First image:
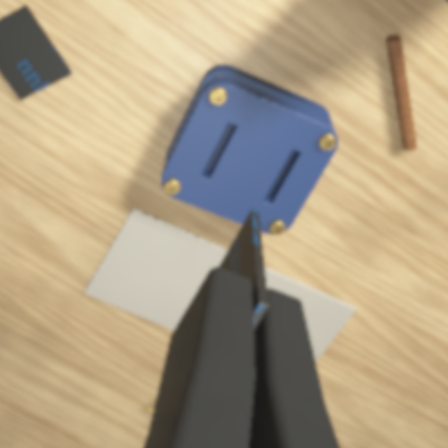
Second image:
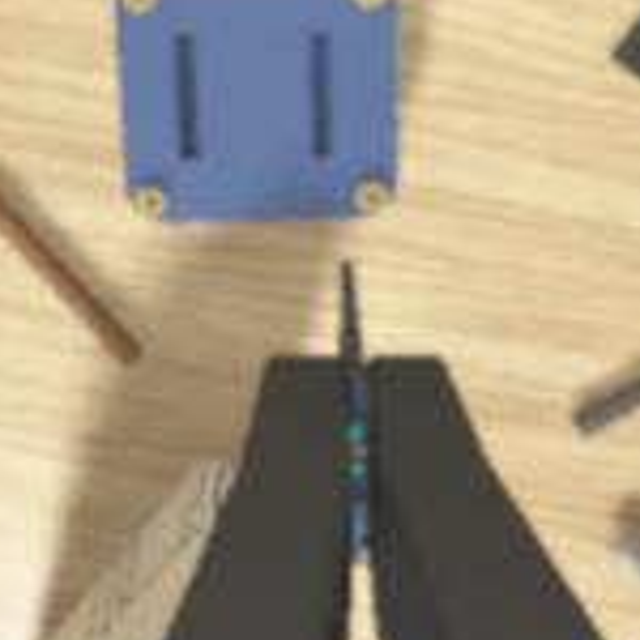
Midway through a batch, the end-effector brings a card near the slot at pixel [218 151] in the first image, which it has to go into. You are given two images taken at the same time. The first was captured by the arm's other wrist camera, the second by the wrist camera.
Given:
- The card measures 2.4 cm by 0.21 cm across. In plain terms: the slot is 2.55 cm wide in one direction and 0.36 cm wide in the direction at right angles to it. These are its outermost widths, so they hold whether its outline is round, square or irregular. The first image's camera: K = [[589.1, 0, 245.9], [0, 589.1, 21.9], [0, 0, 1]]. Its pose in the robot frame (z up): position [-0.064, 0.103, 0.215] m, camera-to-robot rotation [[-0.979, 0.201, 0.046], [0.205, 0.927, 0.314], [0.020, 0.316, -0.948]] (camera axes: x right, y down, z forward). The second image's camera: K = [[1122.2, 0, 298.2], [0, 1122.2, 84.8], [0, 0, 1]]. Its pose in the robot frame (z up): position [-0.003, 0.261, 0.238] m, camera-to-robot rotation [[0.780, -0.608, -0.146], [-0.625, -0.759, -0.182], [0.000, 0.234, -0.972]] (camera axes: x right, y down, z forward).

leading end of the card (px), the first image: (233, 246)
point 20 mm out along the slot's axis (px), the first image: (217, 181)
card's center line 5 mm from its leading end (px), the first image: (234, 260)
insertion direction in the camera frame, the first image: [-0.02, -0.32, 0.95]
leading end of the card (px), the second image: (345, 338)
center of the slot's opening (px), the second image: (320, 94)
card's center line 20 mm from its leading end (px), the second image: (352, 418)
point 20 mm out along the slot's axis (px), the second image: (322, 120)
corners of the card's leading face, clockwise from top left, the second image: (338, 260), (354, 260), (351, 413), (337, 413)
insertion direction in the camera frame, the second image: [0.00, -0.23, 0.97]
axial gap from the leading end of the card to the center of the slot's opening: 73.4 mm
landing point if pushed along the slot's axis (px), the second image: (330, 175)
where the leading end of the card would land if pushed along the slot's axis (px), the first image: (233, 112)
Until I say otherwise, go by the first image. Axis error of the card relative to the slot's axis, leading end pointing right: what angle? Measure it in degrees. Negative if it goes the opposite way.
-1.0
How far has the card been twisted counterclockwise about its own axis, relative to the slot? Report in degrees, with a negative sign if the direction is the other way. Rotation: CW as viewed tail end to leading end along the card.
-1.4
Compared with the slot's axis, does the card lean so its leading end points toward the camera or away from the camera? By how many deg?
2.4 degrees away
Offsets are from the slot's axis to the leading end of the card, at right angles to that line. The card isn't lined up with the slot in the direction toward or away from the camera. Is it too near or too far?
Too near
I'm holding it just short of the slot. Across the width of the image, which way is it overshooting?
To the right.
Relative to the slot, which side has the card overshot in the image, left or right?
Right
